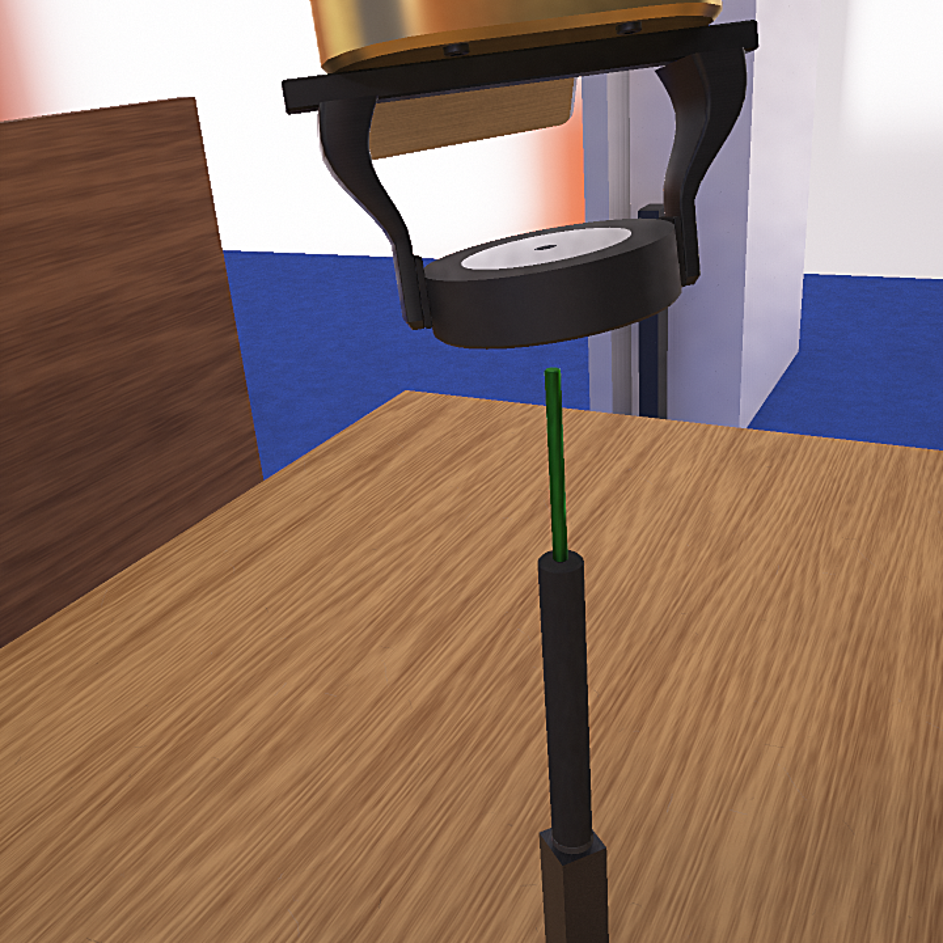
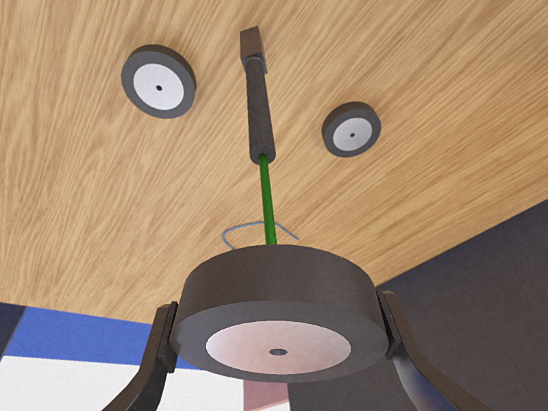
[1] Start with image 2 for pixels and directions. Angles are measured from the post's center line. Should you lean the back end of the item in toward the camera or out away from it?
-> away
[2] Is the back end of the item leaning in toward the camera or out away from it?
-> toward
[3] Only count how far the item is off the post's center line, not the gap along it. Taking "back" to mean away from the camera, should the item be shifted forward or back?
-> forward
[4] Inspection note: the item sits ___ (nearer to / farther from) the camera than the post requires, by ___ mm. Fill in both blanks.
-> Farther from, 2.8 mm
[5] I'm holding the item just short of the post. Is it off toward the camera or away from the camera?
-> It's off away from the camera.
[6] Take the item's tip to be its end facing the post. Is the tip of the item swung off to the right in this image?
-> Yes.
